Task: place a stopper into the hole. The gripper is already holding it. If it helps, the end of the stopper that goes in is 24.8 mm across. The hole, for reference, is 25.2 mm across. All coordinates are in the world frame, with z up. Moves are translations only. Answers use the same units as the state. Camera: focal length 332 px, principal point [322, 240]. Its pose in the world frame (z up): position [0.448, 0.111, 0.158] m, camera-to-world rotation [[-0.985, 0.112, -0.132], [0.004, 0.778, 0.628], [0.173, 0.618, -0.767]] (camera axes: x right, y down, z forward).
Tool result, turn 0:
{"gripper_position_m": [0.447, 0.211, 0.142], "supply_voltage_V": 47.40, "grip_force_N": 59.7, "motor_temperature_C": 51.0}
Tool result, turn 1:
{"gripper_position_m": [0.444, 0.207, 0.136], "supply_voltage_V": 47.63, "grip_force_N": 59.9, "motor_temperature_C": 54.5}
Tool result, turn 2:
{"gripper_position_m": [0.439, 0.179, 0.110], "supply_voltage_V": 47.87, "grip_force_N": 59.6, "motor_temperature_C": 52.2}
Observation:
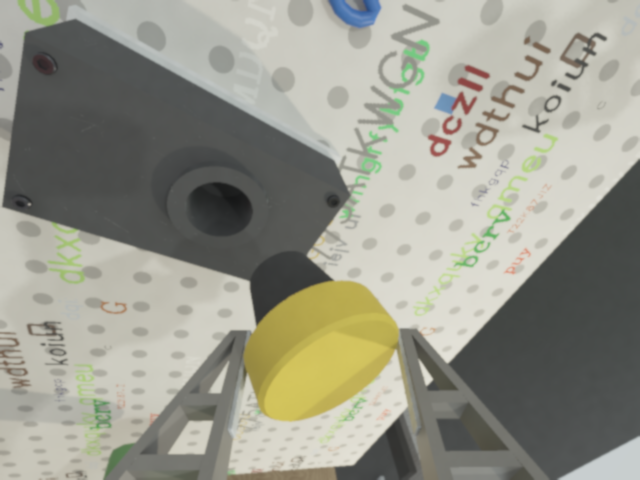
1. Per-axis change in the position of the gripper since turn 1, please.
[-0.005, -0.028, -0.026]
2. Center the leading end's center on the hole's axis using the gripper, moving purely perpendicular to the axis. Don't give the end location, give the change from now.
[0.021, 0.004, 0.000]
